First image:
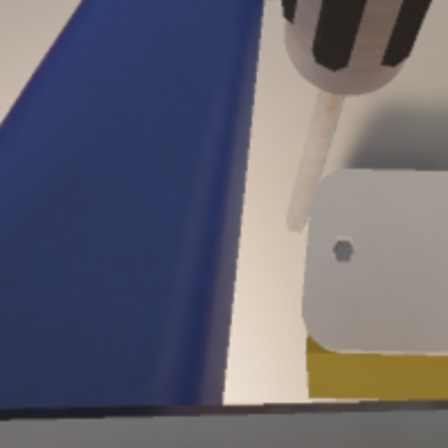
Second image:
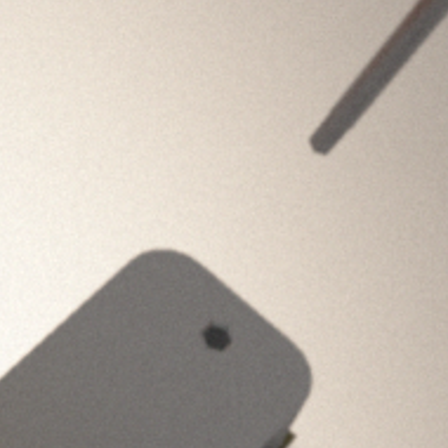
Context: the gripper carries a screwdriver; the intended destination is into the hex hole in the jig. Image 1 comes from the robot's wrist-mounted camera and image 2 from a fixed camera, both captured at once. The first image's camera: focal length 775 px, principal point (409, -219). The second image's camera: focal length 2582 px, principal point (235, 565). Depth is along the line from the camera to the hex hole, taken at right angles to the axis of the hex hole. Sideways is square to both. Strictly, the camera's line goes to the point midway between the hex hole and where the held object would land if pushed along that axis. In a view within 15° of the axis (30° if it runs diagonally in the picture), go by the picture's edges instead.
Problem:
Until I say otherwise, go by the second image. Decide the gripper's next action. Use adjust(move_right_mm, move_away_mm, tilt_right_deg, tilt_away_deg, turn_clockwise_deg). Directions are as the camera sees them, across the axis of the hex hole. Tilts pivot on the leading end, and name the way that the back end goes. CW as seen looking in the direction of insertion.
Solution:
adjust(-0.6, -6.3, -6, 12, 2)
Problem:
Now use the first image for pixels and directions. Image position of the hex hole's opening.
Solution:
(343, 250)
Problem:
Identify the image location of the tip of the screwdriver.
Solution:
(296, 222)
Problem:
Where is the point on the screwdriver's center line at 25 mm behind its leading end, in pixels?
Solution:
(310, 171)
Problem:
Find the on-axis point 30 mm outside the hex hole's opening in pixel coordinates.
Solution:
(335, 229)
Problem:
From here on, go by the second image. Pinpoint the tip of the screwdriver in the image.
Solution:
(321, 143)
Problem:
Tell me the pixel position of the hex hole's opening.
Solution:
(218, 336)
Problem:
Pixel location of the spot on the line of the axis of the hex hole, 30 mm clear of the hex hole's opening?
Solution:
(270, 234)
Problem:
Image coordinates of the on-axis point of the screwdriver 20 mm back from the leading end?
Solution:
(364, 90)
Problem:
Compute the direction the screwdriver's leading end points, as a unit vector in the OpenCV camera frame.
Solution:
[-0.27, 0.21, 0.94]
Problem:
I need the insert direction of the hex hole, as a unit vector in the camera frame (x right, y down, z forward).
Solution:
[-0.26, 0.43, 0.86]
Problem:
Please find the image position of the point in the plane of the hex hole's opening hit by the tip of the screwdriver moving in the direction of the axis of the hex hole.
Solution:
(236, 309)
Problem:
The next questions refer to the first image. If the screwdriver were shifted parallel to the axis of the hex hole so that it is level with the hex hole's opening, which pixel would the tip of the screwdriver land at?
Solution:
(316, 255)
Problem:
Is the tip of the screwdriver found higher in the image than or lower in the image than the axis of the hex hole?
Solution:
lower
